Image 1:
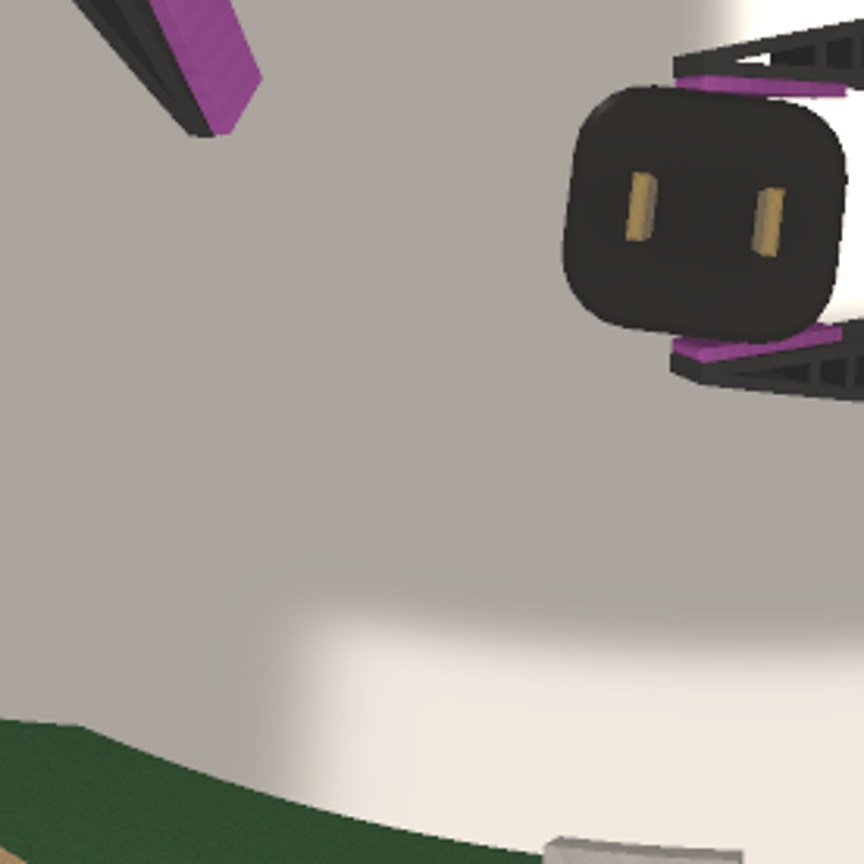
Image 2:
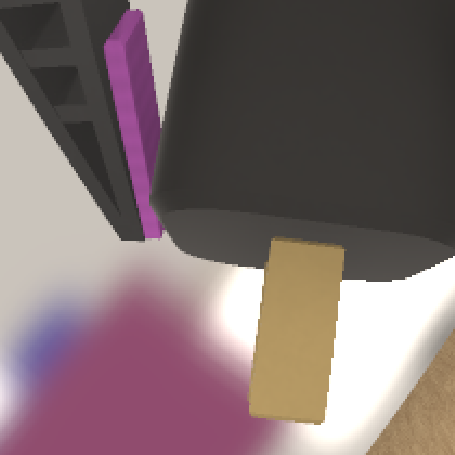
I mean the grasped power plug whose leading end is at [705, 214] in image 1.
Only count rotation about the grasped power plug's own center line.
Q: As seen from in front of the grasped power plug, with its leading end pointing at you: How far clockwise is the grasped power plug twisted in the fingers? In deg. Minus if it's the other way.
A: 6
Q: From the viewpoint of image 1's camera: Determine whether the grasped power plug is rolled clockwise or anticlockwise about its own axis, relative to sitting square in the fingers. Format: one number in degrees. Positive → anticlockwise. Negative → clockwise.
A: -6
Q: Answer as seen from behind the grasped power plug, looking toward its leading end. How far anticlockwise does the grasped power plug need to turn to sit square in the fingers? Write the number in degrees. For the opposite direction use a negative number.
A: -6
